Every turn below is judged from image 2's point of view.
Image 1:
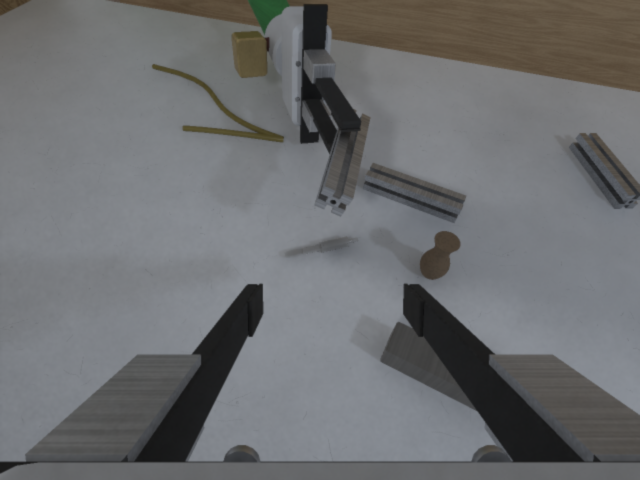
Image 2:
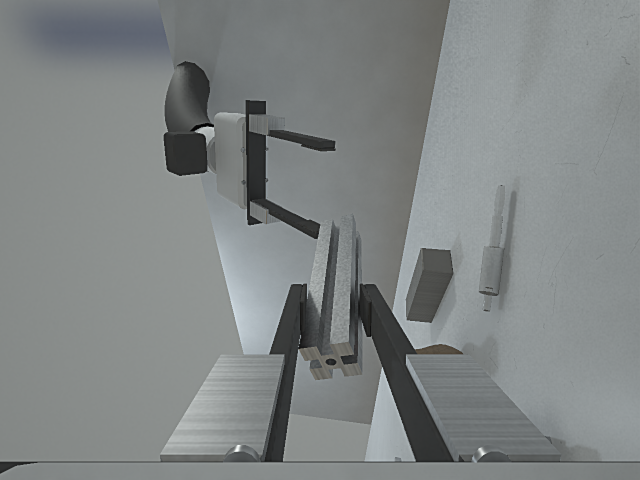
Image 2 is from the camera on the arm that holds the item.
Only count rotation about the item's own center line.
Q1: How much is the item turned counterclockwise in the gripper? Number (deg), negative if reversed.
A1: 19
